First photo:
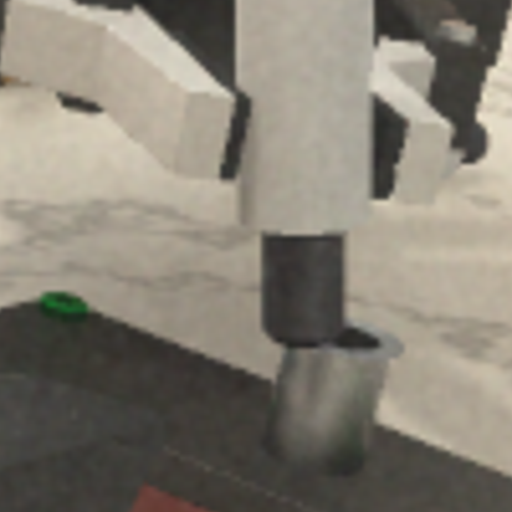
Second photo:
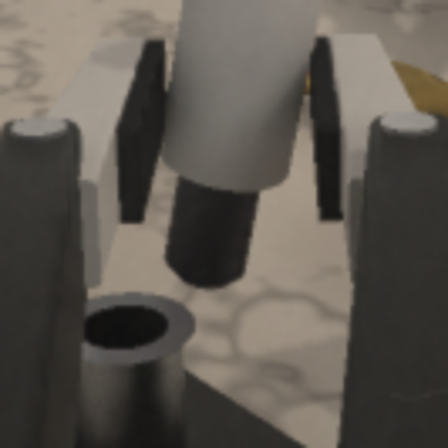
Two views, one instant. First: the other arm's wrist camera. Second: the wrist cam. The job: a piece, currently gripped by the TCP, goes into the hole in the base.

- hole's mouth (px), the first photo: (341, 335)
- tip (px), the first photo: (303, 339)
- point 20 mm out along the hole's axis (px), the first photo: (380, 169)
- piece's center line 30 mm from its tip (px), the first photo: (304, 69)
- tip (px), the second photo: (202, 273)
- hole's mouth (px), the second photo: (123, 327)
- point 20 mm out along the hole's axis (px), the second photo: (115, 145)
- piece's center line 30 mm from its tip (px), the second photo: (248, 20)
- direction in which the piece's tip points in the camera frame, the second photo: [-0.16, 0.96, 0.24]
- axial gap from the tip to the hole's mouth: 1.9 mm
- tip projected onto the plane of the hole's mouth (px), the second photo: (203, 289)
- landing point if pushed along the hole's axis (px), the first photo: (299, 355)
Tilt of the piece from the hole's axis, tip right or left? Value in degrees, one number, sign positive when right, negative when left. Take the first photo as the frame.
12
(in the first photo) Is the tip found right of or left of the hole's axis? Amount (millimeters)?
left, 4.1 mm
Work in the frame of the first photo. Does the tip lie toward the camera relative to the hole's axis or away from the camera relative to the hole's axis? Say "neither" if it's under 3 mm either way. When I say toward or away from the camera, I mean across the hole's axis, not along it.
toward
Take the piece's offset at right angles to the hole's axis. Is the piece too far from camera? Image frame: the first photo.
No
